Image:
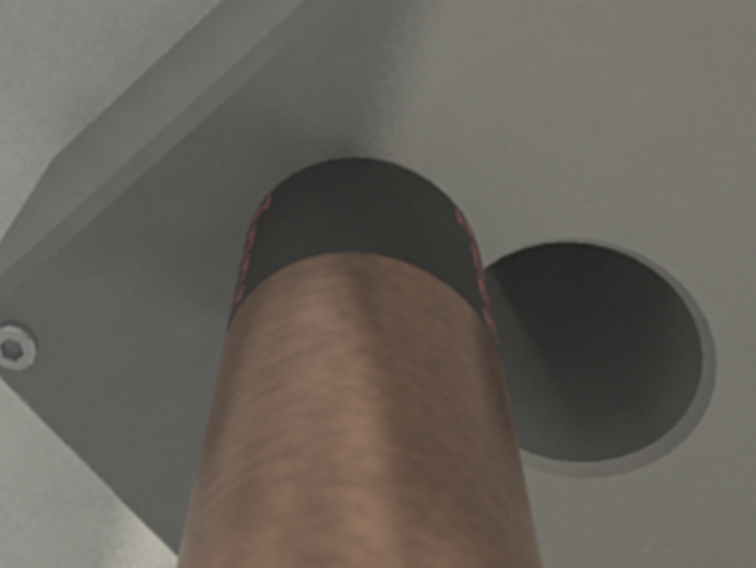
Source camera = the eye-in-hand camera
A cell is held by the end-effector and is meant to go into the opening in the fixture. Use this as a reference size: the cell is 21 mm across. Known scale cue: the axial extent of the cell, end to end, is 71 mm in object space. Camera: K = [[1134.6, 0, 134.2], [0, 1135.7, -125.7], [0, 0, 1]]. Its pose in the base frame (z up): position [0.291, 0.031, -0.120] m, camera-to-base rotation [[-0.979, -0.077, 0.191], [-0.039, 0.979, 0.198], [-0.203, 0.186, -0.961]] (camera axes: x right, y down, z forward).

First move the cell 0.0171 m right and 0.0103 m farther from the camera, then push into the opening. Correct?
Yes. It's already straight, so go ahead.
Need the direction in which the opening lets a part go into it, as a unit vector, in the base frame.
[0.00, 0.00, -1.00]
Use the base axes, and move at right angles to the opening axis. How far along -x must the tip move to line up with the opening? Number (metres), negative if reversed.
+0.0189
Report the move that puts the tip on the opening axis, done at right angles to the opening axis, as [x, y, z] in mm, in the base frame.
[-18.9, 6.3, 0.0]
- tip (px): (360, 265)
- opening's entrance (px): (573, 359)
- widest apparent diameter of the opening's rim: 260 px
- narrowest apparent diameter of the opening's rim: 220 px
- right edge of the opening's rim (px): (704, 355)
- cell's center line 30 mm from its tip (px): (358, 497)
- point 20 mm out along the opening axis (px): (620, 527)
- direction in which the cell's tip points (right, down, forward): [0.20, -0.17, 0.97]
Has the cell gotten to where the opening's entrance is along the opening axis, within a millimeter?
yes
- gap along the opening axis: 0.0004 m
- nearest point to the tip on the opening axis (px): (573, 362)
